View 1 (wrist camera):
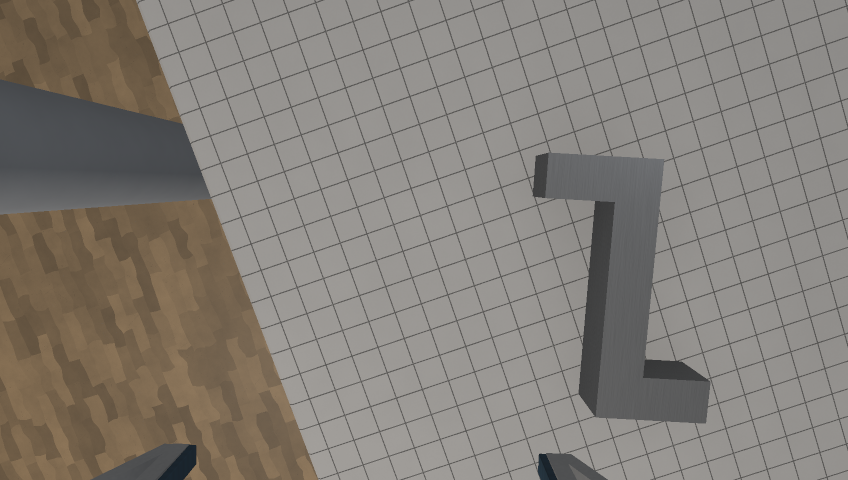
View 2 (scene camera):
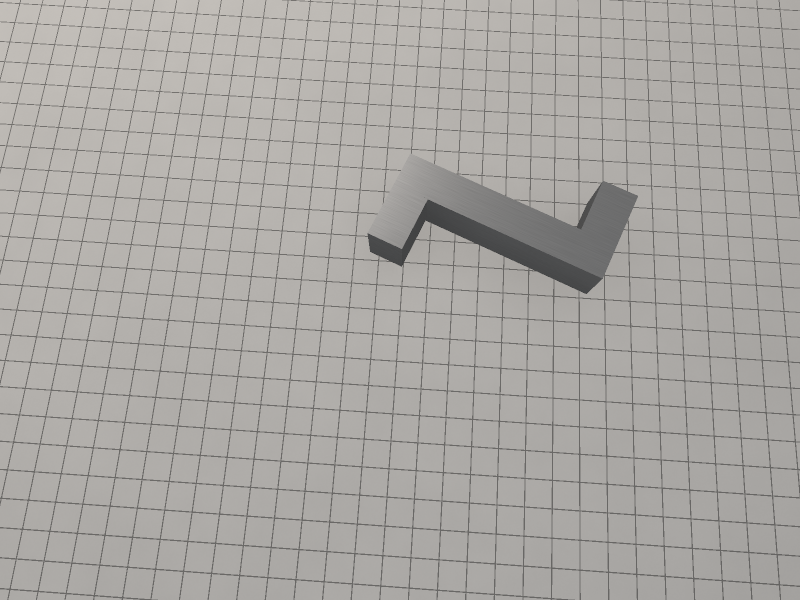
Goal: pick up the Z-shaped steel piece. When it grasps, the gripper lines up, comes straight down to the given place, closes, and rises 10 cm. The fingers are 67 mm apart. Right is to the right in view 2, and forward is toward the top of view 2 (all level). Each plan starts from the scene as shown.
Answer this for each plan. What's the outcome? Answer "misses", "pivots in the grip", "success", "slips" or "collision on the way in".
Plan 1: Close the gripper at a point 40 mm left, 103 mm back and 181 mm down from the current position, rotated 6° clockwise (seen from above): success
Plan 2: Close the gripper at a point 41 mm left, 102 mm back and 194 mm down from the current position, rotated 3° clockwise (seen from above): success
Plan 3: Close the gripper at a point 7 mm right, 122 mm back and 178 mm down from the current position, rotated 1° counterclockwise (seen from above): collision on the way in
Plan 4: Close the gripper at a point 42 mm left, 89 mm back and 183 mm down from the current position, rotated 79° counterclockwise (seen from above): collision on the way in
